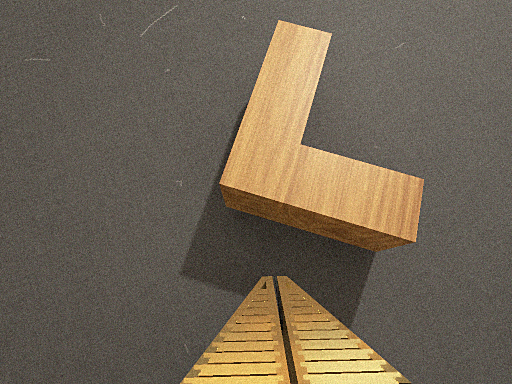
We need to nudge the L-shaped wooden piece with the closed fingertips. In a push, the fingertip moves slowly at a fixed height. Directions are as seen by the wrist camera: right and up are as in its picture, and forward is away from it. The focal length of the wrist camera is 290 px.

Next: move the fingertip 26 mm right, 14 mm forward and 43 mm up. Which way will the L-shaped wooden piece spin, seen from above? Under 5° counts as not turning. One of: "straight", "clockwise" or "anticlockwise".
anticlockwise
